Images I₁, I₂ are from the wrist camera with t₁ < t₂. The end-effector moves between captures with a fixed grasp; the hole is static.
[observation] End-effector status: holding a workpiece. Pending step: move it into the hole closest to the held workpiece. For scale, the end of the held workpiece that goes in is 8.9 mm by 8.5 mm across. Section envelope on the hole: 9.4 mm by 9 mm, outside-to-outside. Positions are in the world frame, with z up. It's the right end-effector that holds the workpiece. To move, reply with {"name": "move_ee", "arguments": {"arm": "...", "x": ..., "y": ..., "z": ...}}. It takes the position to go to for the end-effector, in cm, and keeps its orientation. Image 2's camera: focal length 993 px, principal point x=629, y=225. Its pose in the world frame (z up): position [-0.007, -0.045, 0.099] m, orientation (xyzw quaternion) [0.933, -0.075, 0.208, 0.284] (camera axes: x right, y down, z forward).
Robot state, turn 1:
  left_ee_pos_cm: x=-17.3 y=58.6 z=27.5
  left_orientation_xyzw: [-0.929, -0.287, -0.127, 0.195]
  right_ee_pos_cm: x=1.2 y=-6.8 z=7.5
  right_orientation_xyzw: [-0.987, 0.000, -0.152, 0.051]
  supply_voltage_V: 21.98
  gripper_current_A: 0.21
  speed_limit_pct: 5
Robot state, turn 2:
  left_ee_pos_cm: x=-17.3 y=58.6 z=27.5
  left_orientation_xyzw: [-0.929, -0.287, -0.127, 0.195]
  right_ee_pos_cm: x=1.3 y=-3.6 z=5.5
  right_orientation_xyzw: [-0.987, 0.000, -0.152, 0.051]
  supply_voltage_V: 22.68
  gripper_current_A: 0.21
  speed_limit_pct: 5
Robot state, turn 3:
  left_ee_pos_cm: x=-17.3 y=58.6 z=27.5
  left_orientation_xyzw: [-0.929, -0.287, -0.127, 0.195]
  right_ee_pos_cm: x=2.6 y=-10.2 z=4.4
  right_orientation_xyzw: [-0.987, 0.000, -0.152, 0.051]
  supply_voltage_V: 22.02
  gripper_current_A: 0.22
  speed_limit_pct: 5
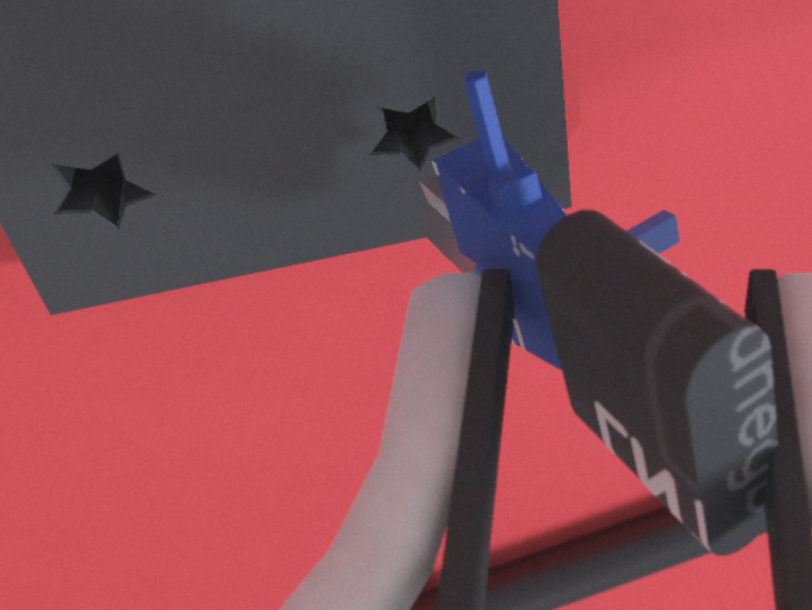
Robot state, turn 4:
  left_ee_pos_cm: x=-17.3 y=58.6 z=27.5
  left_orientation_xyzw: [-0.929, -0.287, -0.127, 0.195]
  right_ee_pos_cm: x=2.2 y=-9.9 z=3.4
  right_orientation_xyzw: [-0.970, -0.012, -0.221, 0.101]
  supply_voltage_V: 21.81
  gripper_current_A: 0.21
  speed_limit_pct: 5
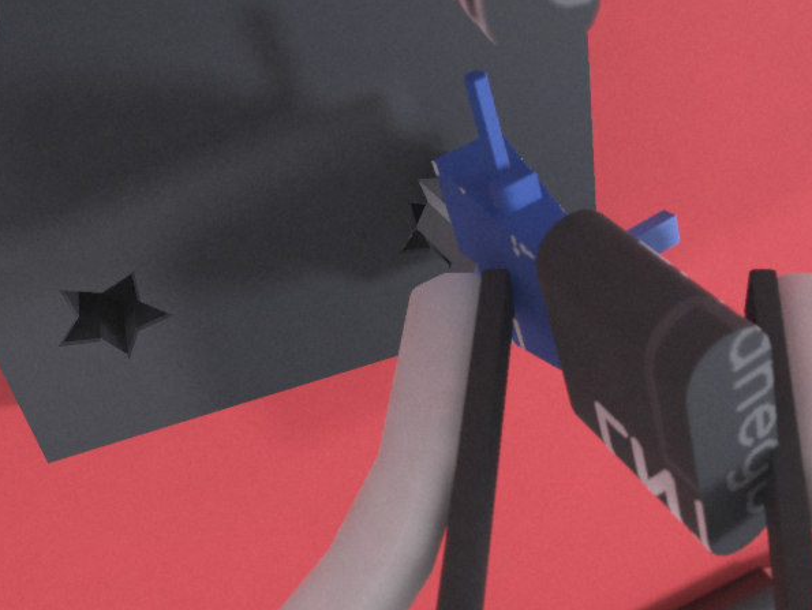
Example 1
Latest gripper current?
0.21 A

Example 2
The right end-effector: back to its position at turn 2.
{"name": "move_ee", "arguments": {"arm": "right", "x": 1.3, "y": -3.6, "z": 5.5}}

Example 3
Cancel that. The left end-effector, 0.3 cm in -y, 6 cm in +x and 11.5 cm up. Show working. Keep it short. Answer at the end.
Now at x=-17.3 y=58.6 z=27.5
Move by x=6.0 y=-0.3 z=11.5
x: -17.3 + 6.0 = -11.3
y: 58.6 - 0.3 = 58.3
z: 27.5 + 11.5 = 39.0
So: {"name": "move_ee", "arguments": {"arm": "left", "x": -11.3, "y": 58.3, "z": 39.0}}
